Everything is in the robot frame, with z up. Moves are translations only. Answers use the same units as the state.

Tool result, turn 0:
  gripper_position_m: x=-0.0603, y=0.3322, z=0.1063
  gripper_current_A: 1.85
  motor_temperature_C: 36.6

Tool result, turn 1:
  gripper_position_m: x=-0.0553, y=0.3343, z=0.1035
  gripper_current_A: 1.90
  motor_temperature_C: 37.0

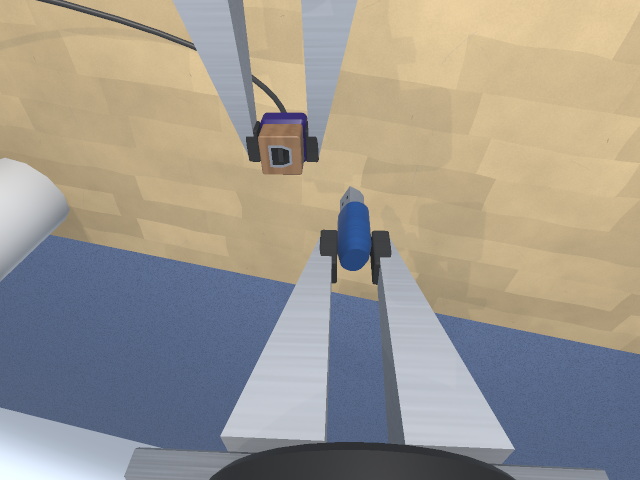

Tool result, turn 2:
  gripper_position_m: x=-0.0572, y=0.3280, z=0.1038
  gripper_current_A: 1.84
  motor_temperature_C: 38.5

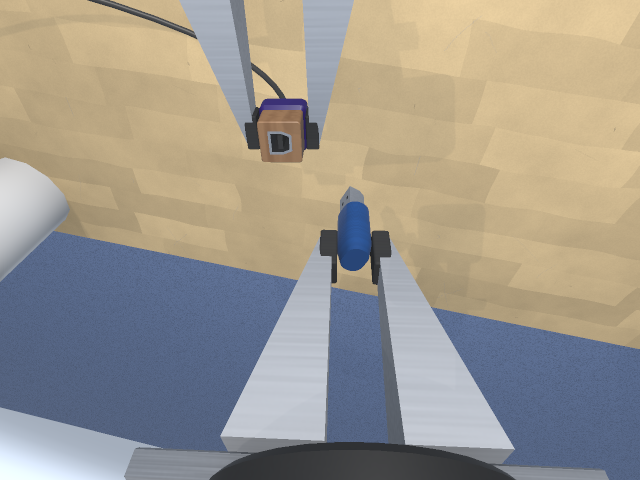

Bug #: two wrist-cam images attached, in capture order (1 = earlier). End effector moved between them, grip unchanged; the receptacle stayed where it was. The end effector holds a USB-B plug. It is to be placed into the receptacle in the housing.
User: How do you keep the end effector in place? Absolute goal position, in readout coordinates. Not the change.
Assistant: x=-0.0572, y=0.3280, z=0.1038
